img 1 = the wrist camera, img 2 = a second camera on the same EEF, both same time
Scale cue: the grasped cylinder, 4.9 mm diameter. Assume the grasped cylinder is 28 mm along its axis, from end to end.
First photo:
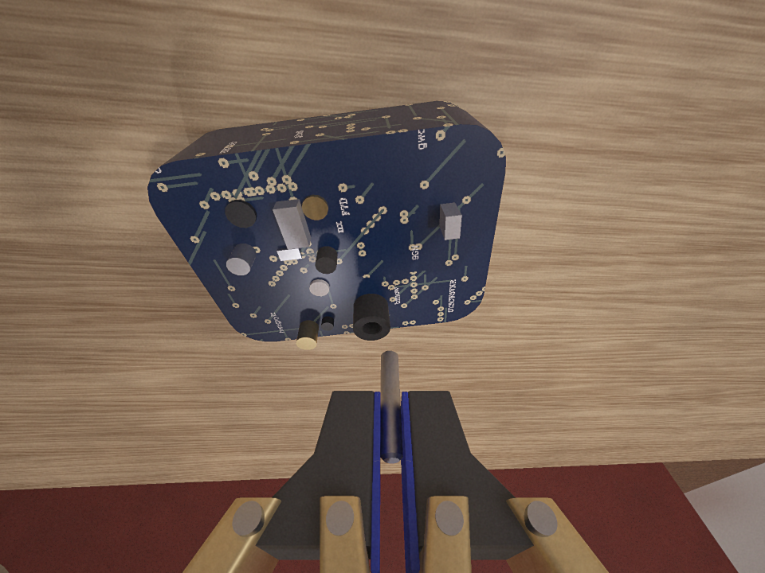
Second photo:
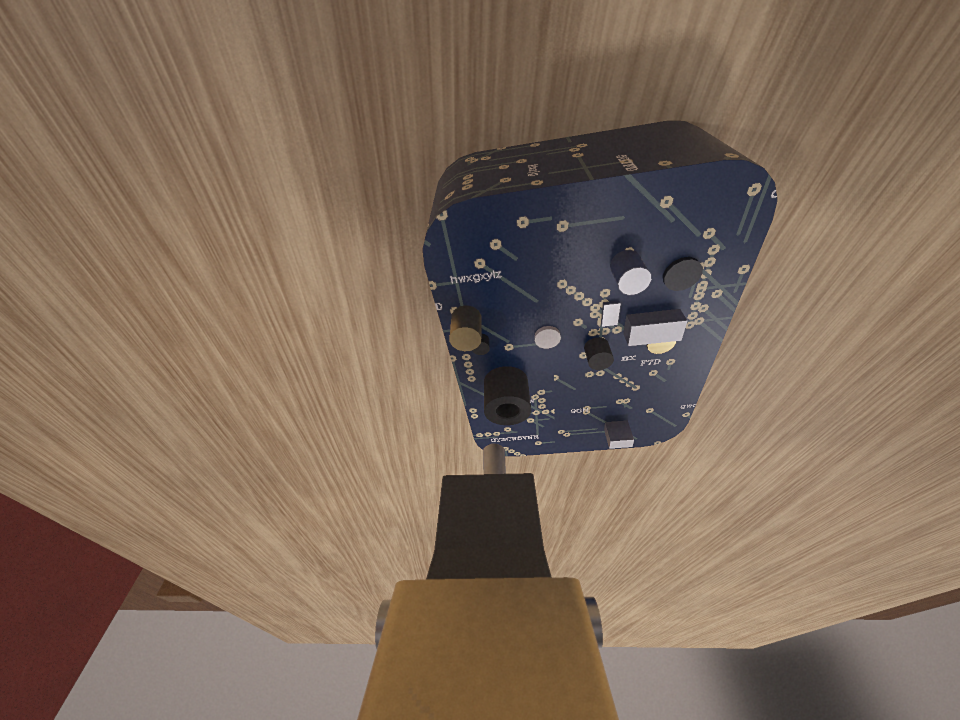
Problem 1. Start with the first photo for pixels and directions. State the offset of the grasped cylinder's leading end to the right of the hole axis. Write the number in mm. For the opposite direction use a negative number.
5
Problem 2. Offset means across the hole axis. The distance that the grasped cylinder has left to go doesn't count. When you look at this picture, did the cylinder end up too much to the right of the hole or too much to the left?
right
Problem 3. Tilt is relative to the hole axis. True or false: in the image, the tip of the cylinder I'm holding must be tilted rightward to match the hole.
False
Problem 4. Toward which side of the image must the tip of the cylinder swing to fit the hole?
Left
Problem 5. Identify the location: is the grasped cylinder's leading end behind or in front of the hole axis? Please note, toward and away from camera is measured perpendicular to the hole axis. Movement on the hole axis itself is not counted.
behind
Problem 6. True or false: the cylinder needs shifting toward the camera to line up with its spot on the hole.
True
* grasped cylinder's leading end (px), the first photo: [389, 354]
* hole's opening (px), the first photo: [371, 328]
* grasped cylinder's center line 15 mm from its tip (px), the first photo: [390, 404]
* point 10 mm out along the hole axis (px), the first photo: [373, 357]
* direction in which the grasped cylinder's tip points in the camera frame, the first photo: [0.00, -0.66, 0.75]
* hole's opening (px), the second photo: [507, 411]
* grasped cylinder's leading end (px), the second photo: [493, 447]
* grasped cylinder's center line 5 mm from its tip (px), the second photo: [494, 467]
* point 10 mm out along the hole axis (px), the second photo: [509, 449]
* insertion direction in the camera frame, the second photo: [0.00, -0.70, 0.71]
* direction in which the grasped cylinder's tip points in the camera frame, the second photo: [0.00, -0.66, 0.75]
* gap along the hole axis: 7 mm
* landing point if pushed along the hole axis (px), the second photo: [493, 423]
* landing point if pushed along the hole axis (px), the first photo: [387, 335]
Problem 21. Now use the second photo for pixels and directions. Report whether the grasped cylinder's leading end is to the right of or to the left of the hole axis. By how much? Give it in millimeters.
left, 4 mm
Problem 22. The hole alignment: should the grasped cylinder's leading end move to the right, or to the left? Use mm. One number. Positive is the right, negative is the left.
4
